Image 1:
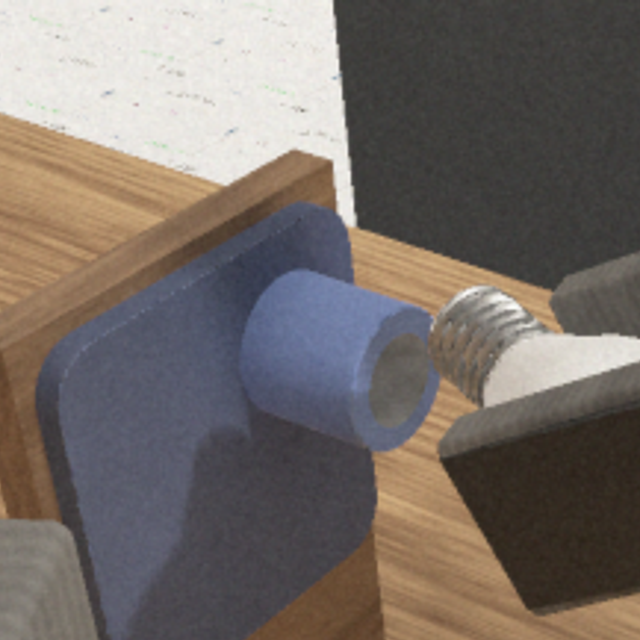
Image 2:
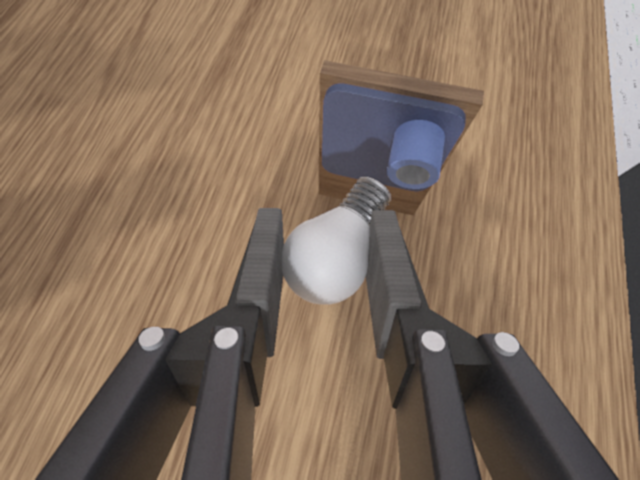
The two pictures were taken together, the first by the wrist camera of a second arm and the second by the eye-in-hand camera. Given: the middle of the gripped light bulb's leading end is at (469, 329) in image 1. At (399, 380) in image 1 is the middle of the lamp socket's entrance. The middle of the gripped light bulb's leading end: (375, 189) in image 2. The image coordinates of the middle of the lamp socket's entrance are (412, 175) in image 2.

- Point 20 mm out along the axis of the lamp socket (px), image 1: (509, 419)
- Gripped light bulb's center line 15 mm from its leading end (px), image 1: (535, 387)
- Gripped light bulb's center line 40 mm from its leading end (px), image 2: (308, 282)
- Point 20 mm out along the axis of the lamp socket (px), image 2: (405, 214)
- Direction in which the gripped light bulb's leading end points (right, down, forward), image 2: [0.57, -0.79, 0.21]
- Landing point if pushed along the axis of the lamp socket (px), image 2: (387, 131)
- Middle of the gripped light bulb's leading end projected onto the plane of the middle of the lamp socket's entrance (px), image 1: (313, 277)
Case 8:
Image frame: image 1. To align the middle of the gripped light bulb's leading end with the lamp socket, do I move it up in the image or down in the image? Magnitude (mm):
Down, 10 mm
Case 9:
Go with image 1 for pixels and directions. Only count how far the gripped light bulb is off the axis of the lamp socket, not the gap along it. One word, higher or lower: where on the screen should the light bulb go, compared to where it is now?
lower
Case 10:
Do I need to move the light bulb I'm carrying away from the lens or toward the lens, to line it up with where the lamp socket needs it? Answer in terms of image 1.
I need to move it away from the lens.
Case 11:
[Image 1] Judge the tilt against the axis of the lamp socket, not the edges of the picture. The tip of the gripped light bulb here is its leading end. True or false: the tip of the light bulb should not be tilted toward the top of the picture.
True
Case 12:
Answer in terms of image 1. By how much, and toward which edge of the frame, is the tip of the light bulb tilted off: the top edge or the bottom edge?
17° toward the top edge
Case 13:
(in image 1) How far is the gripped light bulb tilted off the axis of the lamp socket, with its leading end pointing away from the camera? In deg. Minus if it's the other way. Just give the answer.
+14
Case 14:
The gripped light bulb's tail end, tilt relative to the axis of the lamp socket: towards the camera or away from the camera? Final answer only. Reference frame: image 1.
Towards
